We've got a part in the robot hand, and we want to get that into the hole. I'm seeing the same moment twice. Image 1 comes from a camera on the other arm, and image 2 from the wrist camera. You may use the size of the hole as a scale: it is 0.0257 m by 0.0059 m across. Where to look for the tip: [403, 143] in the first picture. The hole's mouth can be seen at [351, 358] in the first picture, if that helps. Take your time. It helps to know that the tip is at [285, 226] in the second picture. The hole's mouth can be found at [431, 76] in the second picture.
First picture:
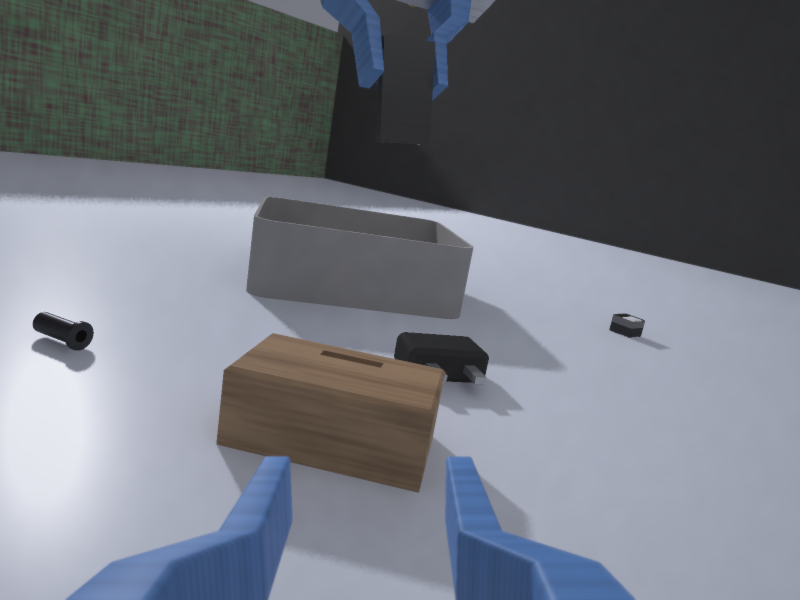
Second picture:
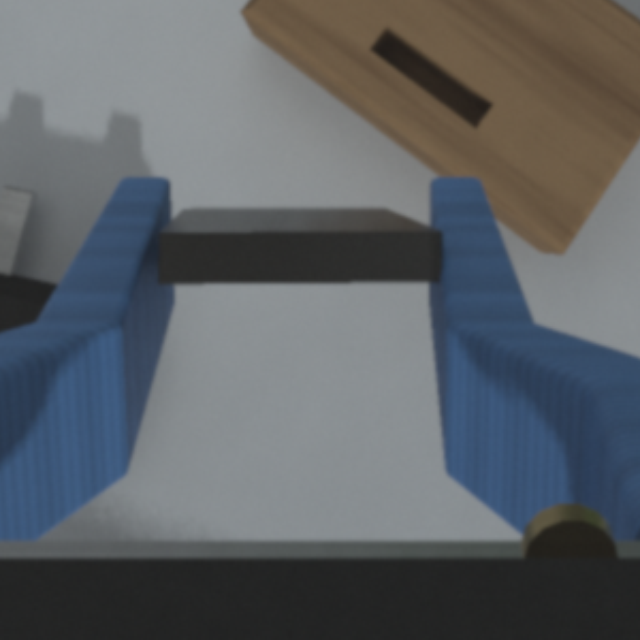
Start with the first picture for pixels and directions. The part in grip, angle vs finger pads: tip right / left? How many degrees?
6° right

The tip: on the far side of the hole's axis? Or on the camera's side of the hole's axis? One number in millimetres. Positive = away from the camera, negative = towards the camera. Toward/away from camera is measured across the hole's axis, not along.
35.6

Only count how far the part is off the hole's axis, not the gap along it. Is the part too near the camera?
No

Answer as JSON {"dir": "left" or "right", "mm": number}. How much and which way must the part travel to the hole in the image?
{"dir": "left", "mm": 7.2}

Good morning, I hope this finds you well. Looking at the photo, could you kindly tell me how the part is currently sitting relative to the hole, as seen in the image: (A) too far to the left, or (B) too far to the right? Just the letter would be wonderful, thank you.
B

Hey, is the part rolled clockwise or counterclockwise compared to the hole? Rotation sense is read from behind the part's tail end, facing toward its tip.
counterclockwise

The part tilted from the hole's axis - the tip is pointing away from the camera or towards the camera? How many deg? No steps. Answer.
1° towards

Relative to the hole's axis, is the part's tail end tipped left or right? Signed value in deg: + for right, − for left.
-7
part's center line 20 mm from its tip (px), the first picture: [405, 94]
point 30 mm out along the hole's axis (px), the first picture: [362, 288]
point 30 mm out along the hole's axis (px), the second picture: [440, 54]
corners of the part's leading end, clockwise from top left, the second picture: [183, 208], [385, 208], [385, 244], [182, 245]
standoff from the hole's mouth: 87.4 mm
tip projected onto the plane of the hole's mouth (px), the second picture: [314, 229]
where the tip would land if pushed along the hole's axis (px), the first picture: [372, 334]

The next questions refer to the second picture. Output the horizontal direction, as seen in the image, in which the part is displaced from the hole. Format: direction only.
left

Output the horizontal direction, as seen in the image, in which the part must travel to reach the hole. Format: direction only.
right
